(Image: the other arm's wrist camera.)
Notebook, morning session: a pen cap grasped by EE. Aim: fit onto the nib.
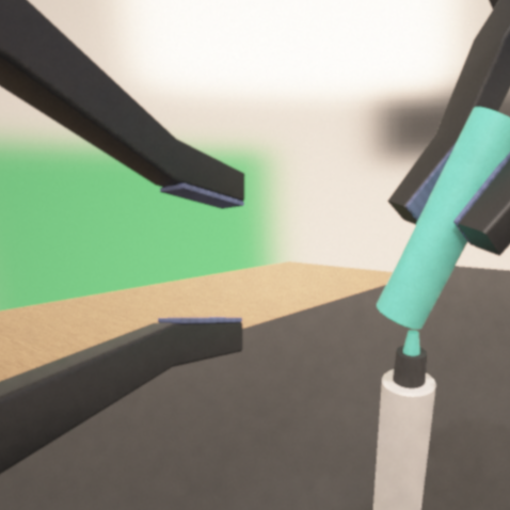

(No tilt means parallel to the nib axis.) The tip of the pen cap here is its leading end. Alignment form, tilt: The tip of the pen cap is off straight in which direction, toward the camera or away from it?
The tip is off straight by 6° toward the camera.
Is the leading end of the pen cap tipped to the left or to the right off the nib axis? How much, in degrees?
left, 22°
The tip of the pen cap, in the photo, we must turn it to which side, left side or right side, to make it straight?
right
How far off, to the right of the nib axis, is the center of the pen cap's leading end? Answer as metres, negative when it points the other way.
-0.0043
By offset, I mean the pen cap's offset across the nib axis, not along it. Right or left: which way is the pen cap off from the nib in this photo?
It's off to the left.
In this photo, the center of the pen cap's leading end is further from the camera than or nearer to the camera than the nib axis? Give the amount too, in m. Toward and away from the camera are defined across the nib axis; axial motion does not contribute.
further, 0.0035 m
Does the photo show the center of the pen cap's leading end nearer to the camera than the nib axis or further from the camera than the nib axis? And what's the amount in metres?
further, 0.0035 m
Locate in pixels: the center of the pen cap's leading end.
[398, 316]
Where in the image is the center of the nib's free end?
[413, 332]
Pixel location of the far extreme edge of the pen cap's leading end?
[398, 309]
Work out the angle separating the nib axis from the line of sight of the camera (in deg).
66°
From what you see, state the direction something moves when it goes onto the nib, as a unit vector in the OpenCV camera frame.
[-0.03, 0.93, 0.36]
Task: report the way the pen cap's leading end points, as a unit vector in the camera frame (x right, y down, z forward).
[-0.41, 0.86, 0.29]
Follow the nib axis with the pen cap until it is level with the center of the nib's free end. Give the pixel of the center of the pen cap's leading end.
[398, 325]
